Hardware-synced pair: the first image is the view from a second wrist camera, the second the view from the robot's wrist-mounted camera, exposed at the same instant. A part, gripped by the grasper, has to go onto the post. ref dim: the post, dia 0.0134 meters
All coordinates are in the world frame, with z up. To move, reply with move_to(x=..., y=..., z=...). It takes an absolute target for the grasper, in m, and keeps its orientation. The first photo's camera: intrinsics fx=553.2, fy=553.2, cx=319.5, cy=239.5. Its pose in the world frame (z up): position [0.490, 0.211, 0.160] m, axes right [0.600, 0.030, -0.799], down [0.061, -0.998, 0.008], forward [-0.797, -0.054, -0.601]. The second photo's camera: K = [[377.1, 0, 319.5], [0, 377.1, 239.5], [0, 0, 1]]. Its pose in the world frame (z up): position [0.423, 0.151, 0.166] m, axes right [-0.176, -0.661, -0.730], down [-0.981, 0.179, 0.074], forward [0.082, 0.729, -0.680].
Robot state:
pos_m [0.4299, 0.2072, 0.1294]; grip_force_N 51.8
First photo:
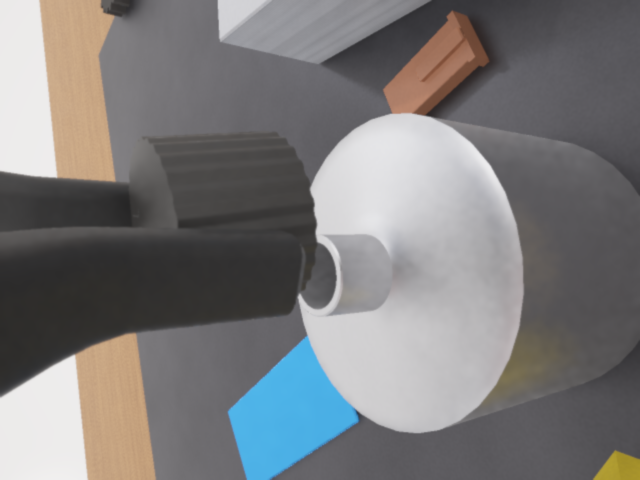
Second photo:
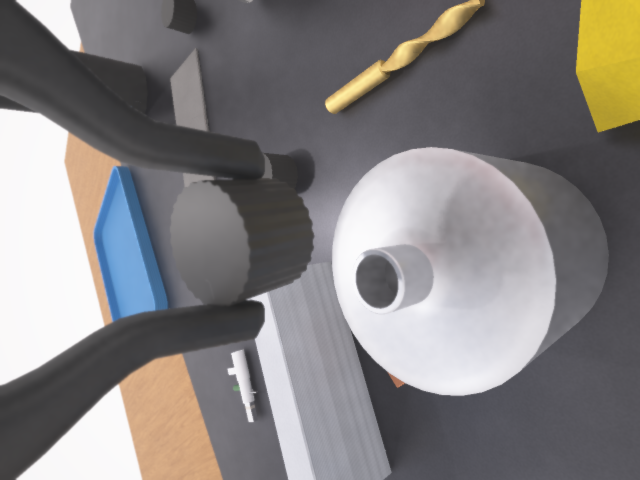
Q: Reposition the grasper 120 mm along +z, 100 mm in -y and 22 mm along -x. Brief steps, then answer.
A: Now at [0.4299, 0.2072, 0.1294]
Move by [-0.0220, -0.1000, 0.1200]
x: 0.4299 - 0.0220 = 0.4079
y: 0.2072 - 0.1000 = 0.1072
z: 0.1294 + 0.1200 = 0.2494
So: move_to(x=0.4079, y=0.1072, z=0.2494)
